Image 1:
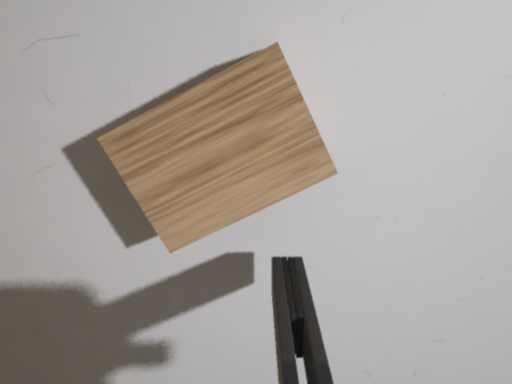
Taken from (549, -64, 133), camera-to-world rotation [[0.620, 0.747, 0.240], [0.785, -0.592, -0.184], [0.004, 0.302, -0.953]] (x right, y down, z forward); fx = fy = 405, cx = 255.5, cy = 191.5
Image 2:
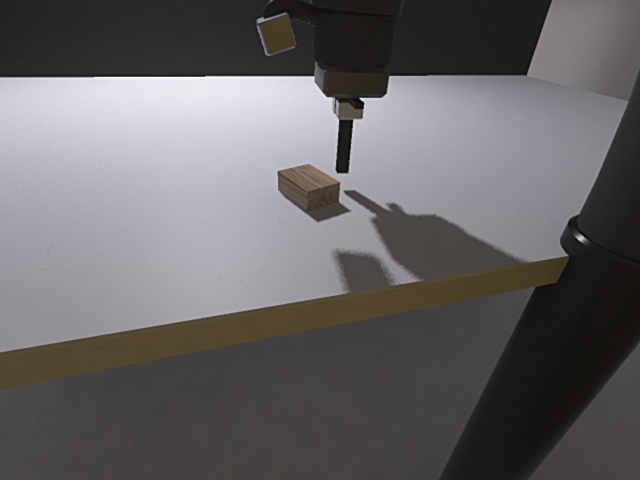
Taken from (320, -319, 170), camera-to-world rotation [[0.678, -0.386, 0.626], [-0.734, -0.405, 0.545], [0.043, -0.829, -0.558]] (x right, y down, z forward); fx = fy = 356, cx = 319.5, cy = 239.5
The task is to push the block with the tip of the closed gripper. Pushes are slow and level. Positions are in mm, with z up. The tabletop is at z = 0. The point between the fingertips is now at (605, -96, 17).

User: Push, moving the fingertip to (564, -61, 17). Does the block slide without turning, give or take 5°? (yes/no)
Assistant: no
